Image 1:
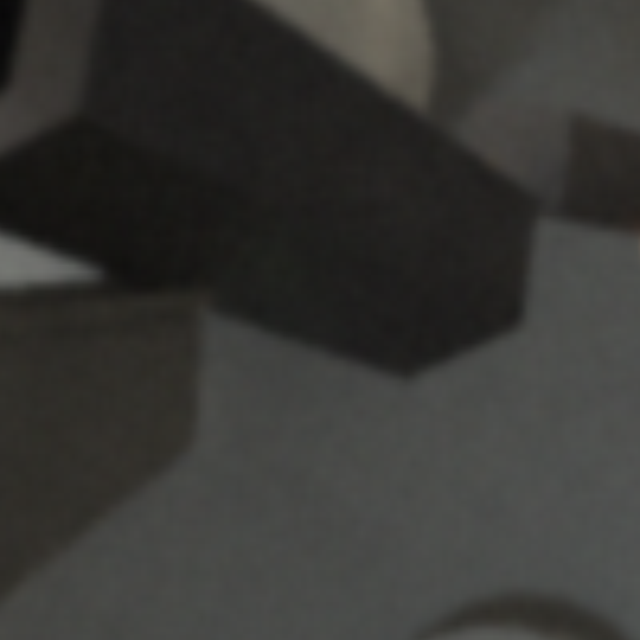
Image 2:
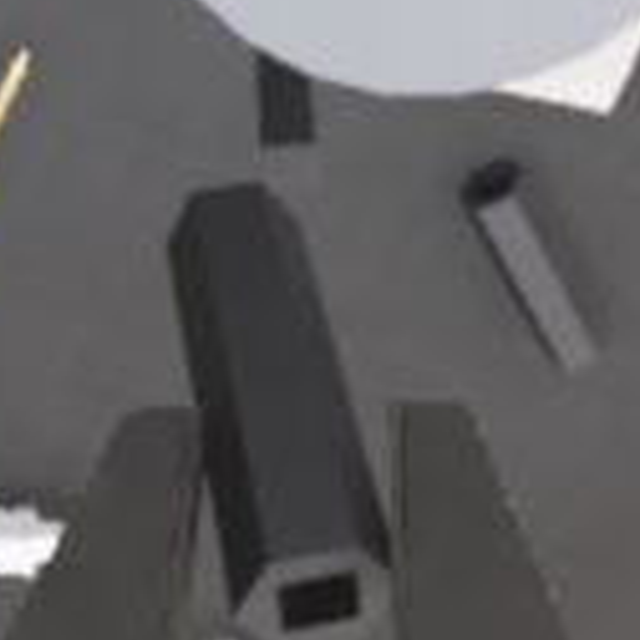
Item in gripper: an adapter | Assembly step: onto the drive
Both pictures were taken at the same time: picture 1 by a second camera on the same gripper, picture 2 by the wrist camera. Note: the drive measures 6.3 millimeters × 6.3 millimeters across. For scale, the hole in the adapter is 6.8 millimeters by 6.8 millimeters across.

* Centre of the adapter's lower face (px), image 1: (426, 253)
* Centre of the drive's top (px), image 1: (517, 154)
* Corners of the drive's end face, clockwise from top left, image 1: (473, 98), (572, 106), (562, 211), (462, 202)
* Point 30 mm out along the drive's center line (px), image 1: (315, 97)
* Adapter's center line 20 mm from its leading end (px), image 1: (279, 176)
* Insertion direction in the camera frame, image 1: [0.26, 0.16, 0.95]
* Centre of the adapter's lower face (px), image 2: (232, 230)
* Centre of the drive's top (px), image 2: (290, 169)
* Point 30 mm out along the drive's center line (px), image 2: (303, 356)
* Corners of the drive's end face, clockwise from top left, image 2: (259, 148), (316, 143), (320, 189), (264, 193)
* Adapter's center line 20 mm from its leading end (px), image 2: (262, 359)
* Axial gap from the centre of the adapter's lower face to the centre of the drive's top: 11.1 mm
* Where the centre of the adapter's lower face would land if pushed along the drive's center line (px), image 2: (230, 166)
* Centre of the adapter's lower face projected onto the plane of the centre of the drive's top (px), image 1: (492, 261)
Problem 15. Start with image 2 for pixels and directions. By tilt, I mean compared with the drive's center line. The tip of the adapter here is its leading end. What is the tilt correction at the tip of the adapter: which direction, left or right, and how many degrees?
Right, 7.6°
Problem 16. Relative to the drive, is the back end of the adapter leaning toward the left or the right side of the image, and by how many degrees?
Toward the right side, 7.6 degrees
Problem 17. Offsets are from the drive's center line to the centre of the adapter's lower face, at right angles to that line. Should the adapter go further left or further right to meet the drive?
right
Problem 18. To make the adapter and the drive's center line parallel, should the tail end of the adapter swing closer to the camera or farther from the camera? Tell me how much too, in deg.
0.5 degrees farther
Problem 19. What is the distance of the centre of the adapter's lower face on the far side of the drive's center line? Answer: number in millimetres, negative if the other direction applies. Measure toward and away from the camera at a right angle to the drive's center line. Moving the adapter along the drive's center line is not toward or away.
-0.6
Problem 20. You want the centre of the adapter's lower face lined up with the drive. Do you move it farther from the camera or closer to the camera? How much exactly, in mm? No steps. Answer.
0.6 mm farther
